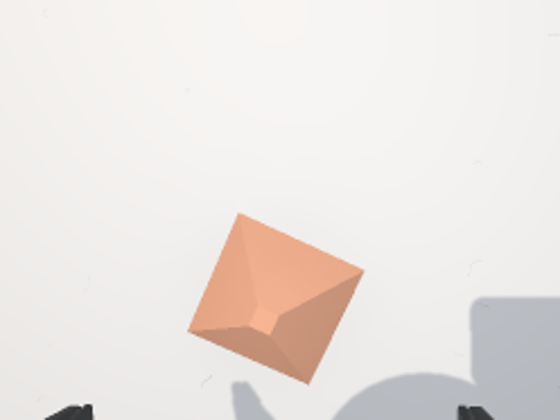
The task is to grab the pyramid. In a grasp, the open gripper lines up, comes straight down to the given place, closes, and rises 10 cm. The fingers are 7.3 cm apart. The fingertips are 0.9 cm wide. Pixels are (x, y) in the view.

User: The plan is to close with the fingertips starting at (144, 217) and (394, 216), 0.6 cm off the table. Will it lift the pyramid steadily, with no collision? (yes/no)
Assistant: no
